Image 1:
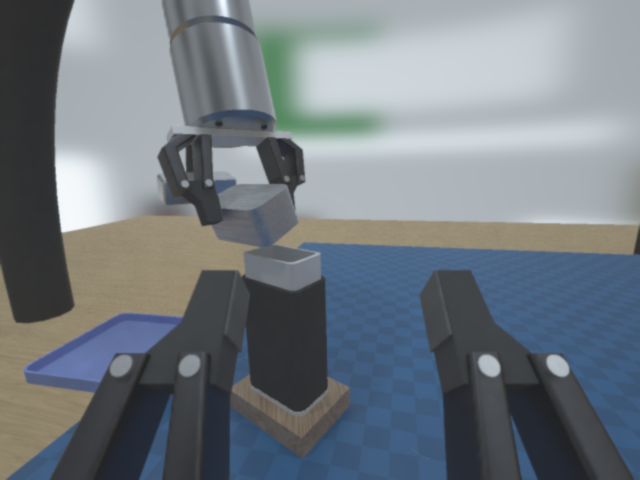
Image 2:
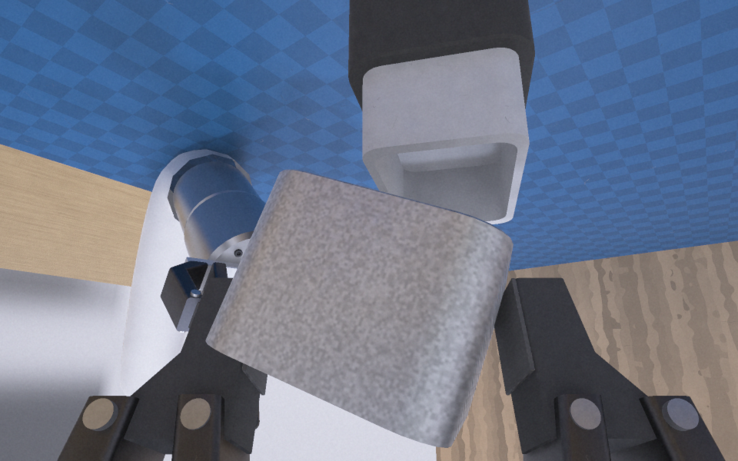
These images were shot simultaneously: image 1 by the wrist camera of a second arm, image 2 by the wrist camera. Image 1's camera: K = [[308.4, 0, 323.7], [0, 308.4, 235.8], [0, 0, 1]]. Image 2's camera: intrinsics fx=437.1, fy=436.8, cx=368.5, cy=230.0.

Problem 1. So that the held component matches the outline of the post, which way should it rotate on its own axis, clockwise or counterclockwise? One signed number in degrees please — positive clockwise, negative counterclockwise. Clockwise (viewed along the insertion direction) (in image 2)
1.3
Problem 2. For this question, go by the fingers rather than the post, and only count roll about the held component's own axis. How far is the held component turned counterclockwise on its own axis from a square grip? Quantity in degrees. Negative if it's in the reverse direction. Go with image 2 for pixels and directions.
15.8
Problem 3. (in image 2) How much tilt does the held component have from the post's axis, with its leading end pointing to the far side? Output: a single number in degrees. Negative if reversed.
-1.9
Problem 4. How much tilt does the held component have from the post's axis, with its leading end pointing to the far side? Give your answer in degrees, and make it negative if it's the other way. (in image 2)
-1.9
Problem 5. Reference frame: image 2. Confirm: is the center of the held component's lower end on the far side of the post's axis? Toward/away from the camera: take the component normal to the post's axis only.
No
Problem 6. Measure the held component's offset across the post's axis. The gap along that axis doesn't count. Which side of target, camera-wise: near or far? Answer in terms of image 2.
Near.
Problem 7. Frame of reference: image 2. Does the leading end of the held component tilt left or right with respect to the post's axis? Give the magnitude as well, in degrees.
Right, 21.0 deg
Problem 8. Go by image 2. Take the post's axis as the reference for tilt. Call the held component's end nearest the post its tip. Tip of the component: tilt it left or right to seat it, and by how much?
Left by 21.0°
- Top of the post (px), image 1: [281, 252]
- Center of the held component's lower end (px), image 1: [257, 229]
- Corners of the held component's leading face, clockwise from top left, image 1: [213, 239], [248, 214], [302, 219], [268, 249]
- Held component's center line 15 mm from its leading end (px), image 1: [250, 212]
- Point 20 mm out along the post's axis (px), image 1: [280, 227]
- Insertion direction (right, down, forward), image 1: [0.02, 0.97, 0.22]
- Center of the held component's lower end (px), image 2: [411, 246]
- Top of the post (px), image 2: [449, 193]
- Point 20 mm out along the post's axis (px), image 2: [454, 271]
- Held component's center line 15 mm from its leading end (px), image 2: [387, 314]
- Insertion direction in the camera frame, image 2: [0.00, -0.95, 0.30]
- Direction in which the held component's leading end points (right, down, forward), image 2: [0.35, -0.91, 0.20]
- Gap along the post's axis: 18 mm
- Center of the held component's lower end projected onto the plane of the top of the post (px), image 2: [409, 168]
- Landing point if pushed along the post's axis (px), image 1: [258, 251]
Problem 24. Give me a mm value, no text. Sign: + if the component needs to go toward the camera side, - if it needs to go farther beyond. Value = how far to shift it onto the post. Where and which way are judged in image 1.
8
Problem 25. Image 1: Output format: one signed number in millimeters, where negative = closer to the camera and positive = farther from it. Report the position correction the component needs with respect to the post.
-8
